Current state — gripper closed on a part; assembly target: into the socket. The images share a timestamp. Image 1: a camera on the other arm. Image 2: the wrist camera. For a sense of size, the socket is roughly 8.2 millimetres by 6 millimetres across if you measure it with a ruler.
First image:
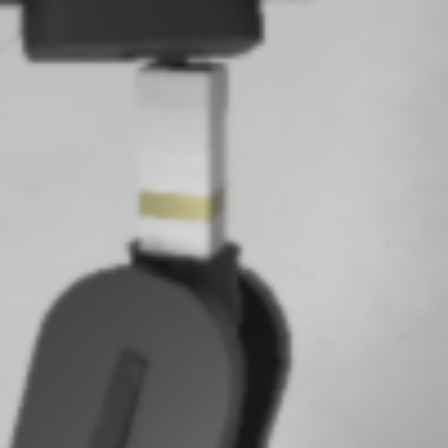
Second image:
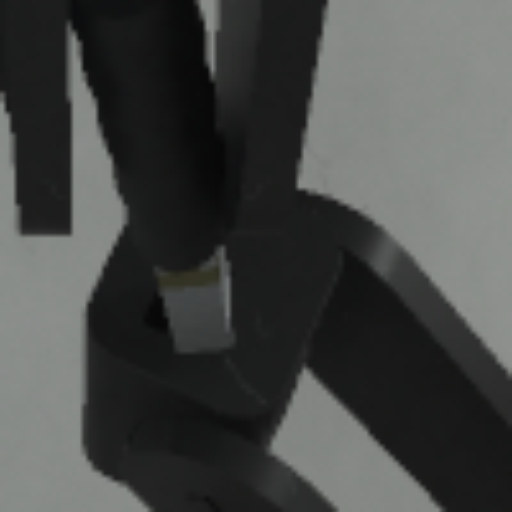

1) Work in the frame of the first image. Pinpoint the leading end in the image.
(181, 66)

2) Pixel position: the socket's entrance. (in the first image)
(163, 54)

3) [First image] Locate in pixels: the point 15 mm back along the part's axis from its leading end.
(183, 224)

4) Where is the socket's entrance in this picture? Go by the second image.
(188, 298)

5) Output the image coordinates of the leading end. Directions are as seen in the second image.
(203, 316)

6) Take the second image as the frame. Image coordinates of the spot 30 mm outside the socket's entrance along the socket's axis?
(220, 113)

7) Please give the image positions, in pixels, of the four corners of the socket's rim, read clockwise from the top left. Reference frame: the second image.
(177, 247), (233, 274), (198, 348), (142, 321)

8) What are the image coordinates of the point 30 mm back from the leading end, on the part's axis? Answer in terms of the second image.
(155, 102)

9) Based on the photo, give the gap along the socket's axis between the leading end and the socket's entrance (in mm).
1 mm

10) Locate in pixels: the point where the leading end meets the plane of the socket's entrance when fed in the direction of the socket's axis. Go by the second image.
(202, 322)

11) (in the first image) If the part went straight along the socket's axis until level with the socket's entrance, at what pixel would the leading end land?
(181, 51)

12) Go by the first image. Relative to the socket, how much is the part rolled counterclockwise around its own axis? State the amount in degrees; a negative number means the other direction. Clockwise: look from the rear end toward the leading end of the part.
26.8

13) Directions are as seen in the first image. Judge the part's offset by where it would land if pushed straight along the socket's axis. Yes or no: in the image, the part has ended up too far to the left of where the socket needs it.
No

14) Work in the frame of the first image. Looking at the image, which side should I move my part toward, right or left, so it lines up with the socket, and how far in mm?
Left, 2 mm

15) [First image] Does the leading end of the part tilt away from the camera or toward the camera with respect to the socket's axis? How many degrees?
Toward, 13.2°

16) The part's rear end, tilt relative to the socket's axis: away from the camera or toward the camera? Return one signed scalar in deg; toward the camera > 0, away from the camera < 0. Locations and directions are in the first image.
-13.2

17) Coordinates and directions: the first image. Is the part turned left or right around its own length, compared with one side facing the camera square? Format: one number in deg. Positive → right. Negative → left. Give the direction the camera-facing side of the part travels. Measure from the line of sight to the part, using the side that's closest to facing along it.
-21.5

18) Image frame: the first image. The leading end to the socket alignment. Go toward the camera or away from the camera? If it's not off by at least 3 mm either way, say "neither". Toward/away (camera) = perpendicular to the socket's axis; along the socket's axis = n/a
neither

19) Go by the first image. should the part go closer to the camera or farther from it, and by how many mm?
farther from the camera, 2 mm

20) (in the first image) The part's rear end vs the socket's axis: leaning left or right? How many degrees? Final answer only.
Left, 0.8°
